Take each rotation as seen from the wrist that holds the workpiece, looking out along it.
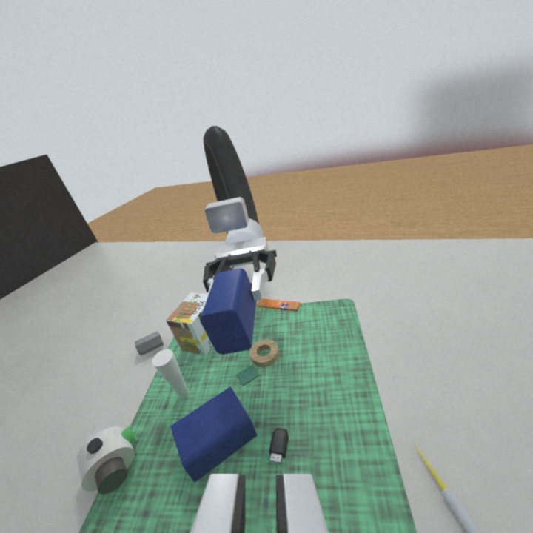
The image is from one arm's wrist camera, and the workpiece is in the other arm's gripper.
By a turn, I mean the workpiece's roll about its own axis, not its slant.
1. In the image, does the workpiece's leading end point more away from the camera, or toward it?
toward
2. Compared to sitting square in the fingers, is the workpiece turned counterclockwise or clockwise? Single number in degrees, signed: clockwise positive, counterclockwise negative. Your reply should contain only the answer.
4.7
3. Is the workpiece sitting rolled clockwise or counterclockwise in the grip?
clockwise
